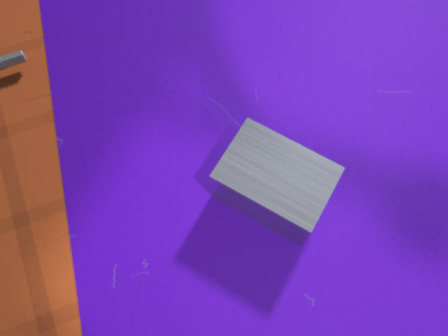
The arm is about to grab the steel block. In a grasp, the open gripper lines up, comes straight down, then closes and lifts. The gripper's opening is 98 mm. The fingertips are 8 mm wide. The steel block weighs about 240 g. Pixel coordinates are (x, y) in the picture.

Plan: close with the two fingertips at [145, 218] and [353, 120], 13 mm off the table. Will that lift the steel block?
Yes
